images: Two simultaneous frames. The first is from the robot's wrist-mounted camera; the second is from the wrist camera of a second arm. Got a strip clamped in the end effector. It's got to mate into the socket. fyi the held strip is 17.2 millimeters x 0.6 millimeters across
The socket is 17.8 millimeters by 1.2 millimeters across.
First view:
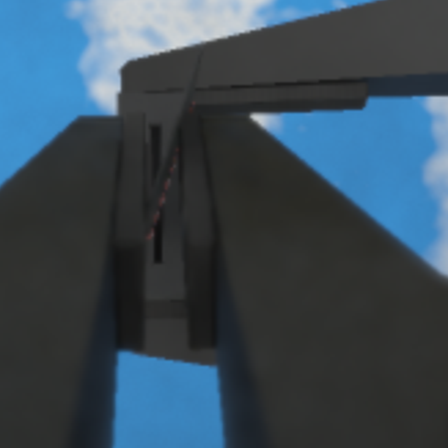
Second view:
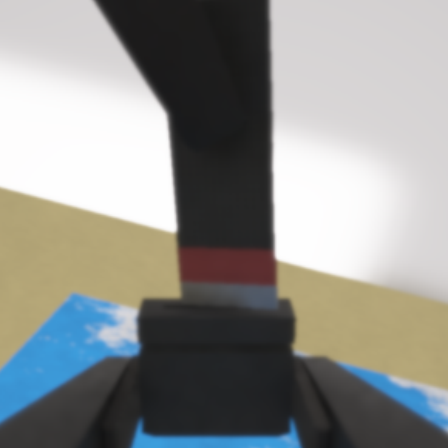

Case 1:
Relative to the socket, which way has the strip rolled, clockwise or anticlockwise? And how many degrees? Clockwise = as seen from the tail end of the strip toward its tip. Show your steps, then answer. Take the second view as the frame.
Across its tip, its midline runs from (183, 303) to (276, 308)
Matched to the socket, that would run from (179, 308) to (278, 303)
So it's rolled about 19° clockwise
Final answer: Clockwise, 19°

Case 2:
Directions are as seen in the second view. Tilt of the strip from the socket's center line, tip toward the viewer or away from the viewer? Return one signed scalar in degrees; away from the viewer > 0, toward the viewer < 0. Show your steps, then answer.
If it were straight, the strip would be seen about 71° from end-on
It's seen about 71° from end-on
Its tail end leans 71 - 71 = 0°
Final answer: 0

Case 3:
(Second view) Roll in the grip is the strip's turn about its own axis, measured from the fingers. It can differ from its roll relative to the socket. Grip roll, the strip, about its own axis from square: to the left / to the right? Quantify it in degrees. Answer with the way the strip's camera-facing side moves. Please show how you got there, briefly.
Across its tip, its midline runs from (183, 303) to (276, 308)
Square in the fingers, that would run from (179, 308) to (278, 303)
So it's rolled about 19° to the left
Final answer: Left, 19°

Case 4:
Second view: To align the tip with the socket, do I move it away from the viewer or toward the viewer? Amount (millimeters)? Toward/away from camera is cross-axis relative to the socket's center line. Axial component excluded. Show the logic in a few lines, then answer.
Tip at (228, 305), socket at (216, 306)
Gap along the axis ≈ 0.6 mm
Pushed straight in, it lands at (228, 309)
Its miss has a component of 3.1 px toward the viewer
Scale that way ≈ 1.91 px/mm
Offset = 3.1 / 1.91 = 1.6 mm
Final answer: Away, 1.6 mm

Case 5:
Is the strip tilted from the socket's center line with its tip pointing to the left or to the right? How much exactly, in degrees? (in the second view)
Right, 3°
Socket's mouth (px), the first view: (156, 192)
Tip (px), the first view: (169, 174)
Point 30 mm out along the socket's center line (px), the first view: (154, 155)
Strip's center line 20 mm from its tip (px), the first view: (170, 160)
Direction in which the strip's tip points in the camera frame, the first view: [-0.03, 0.19, 0.98]
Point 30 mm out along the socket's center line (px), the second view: (216, 124)
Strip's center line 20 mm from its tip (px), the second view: (222, 187)
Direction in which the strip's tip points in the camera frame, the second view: [0.06, 0.92, 0.38]
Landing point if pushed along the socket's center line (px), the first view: (169, 175)
